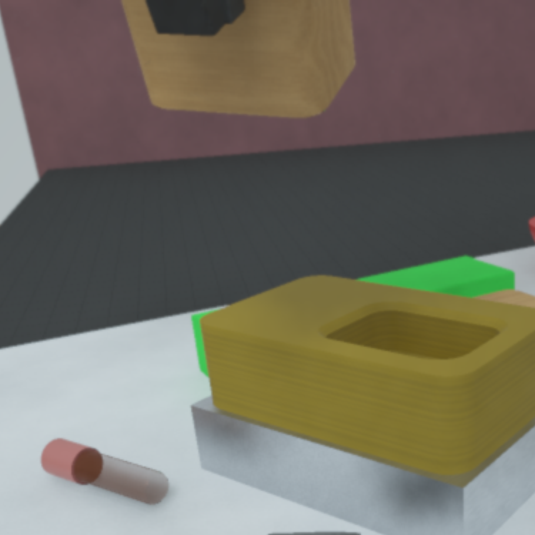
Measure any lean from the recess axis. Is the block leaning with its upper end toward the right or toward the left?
Its upper end is leaning toward the left.

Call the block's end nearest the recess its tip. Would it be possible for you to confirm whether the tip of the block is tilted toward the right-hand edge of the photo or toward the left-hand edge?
It is tilted toward the right-hand edge.

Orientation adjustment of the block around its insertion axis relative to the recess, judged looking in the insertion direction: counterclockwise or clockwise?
clockwise

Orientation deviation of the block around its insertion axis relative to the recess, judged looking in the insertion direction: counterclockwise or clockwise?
counterclockwise

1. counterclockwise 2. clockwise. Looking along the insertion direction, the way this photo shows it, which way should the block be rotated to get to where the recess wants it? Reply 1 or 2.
2

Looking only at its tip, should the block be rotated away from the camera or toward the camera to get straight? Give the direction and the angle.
Toward the camera, 21°

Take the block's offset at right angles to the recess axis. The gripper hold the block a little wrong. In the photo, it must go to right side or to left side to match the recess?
Right side

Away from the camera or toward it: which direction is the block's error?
Toward the camera.
